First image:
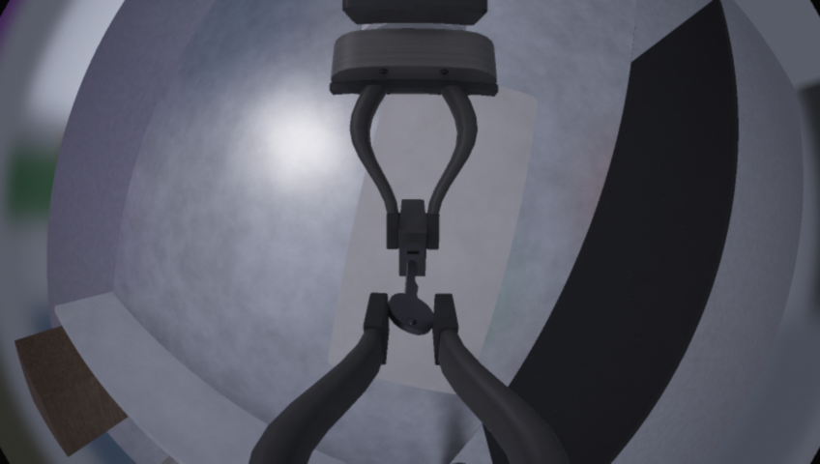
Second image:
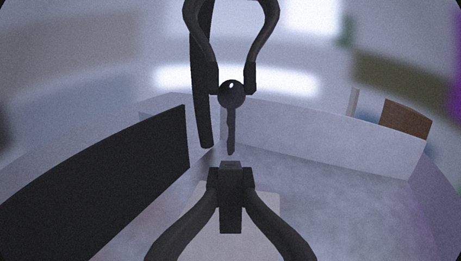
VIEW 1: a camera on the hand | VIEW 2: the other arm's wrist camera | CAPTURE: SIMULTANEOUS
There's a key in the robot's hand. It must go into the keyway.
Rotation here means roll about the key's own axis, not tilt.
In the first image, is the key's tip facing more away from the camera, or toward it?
away

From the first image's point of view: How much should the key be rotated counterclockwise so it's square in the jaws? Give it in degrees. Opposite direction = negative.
26

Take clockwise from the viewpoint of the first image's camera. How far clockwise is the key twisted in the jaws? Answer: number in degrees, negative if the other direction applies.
26

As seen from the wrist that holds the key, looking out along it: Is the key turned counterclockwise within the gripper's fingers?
no
